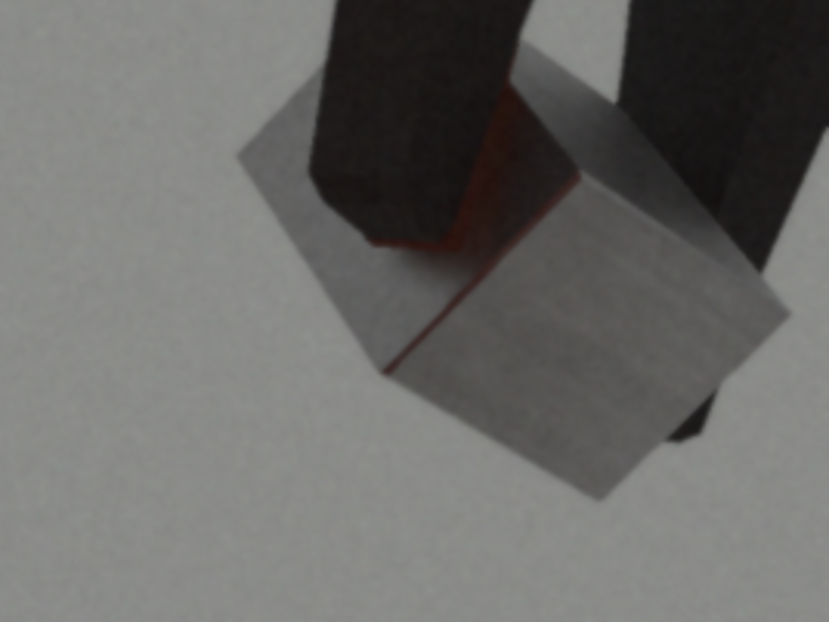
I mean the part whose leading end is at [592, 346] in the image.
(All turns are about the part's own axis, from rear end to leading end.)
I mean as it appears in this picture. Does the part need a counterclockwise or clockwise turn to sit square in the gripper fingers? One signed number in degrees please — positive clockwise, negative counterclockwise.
6.6
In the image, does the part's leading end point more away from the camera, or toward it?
toward
